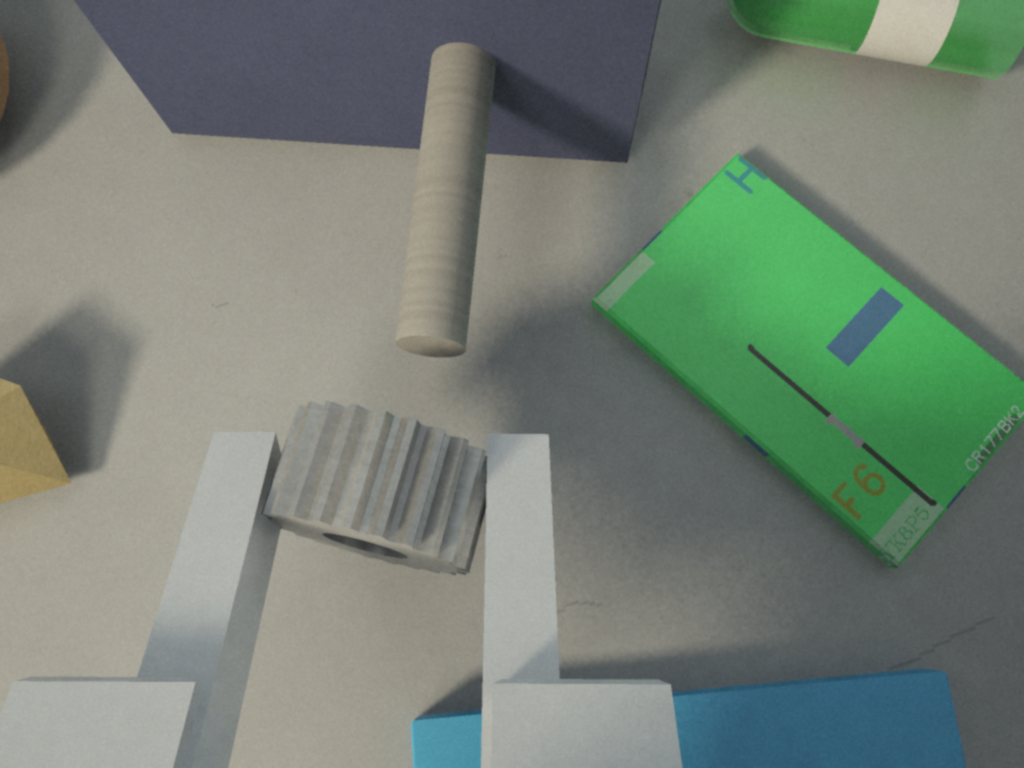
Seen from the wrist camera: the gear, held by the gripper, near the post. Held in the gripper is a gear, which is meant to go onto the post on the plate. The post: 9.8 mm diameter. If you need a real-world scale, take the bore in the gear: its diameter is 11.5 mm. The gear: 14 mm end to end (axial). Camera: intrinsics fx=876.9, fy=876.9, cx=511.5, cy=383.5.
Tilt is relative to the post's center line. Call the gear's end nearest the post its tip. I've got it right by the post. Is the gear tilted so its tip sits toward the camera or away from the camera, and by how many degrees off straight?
Tip away from the camera, 3°
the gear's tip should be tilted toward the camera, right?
yes
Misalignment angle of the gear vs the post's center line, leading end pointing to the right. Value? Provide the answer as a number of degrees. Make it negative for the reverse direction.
10
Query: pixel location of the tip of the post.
[430, 347]
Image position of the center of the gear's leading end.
[397, 440]
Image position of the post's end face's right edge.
[465, 351]
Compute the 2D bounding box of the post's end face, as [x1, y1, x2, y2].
[395, 335, 465, 357]
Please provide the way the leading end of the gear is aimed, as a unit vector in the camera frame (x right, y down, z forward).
[0.24, -0.92, 0.32]
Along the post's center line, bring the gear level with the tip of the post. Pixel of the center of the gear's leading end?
[409, 342]
